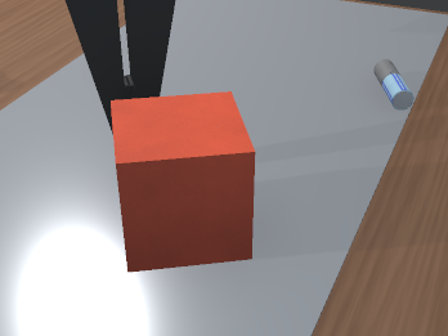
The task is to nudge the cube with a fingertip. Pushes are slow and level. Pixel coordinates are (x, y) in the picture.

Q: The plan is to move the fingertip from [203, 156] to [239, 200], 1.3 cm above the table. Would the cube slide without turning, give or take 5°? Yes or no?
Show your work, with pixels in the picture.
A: In the picture, it goes mostly down.
The center of mass is at [180, 179]. Projected to the push's height, it's at [182, 208].
The push's line passes right of the center of mass.
Pushing down, right of the center of mass, turns it clockwise.
Answer: No
